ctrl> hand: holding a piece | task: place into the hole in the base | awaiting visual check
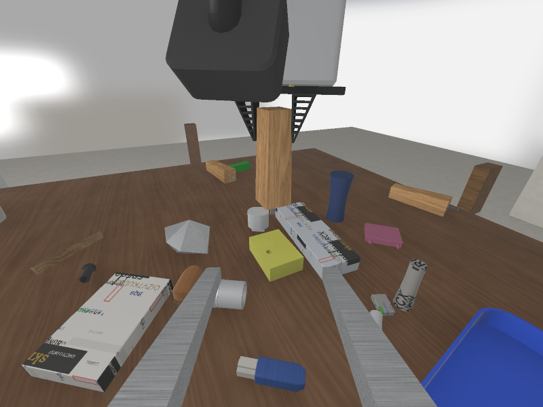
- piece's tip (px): (272, 213)
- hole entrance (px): (269, 251)
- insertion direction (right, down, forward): [-0.01, 0.88, 0.47]
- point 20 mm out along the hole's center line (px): (269, 238)
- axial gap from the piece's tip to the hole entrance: 56.2 mm
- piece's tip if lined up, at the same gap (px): (269, 212)
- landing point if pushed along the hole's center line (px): (272, 252)
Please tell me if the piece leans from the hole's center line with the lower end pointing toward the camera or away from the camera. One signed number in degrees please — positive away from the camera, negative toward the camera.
0
